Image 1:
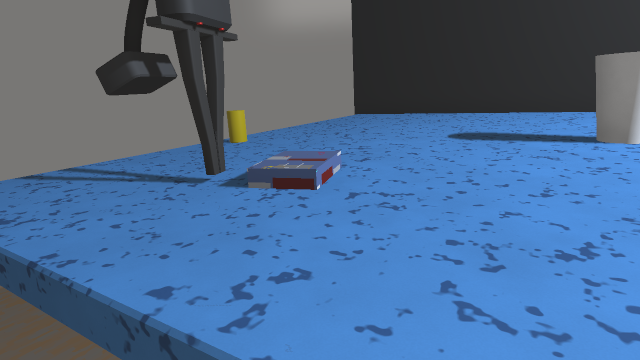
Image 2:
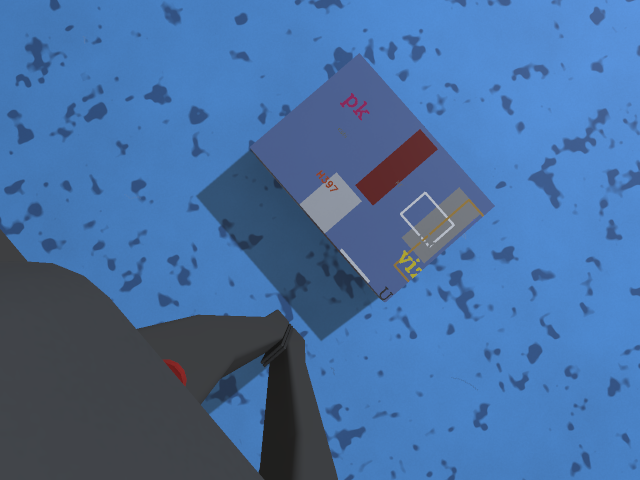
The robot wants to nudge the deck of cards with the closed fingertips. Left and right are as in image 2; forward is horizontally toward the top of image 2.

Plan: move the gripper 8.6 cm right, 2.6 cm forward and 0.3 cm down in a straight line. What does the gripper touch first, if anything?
The deck of cards
